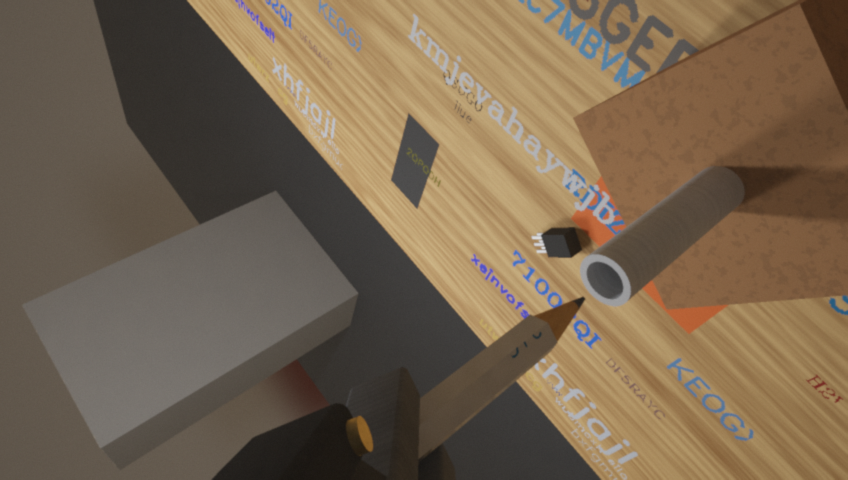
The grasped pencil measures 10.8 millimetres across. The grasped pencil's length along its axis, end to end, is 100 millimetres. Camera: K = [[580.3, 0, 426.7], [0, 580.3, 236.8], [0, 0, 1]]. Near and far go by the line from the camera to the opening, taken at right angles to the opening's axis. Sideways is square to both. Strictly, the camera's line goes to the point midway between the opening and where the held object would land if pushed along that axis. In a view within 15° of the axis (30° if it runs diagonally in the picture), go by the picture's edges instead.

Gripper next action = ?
It's lined up and straight, so guide it straight in.
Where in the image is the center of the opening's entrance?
(604, 280)
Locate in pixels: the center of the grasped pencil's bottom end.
(583, 298)
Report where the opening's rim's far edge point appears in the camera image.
(593, 289)
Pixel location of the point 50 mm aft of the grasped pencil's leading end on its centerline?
(443, 410)
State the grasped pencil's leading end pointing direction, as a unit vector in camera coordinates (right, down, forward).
[0.74, -0.43, 0.51]
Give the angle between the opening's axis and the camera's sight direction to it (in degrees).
48.0 deg
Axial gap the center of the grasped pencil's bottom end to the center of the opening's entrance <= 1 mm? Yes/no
no
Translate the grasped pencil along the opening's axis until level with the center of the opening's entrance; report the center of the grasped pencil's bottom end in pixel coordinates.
(605, 281)
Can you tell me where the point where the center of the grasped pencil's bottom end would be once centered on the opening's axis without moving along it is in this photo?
(583, 297)
